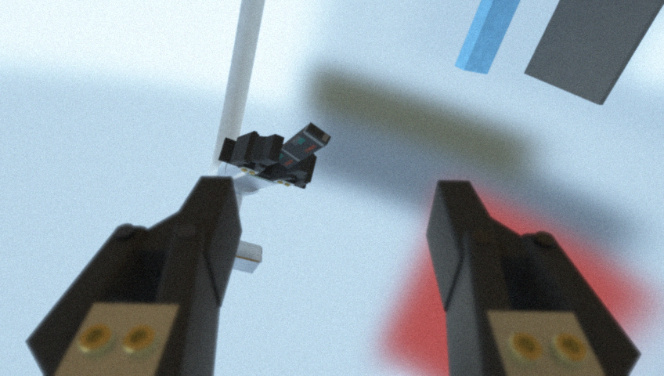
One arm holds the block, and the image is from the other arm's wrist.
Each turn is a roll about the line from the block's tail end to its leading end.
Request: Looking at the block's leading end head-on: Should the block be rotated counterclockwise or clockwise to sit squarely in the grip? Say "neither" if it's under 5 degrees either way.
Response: Counterclockwise
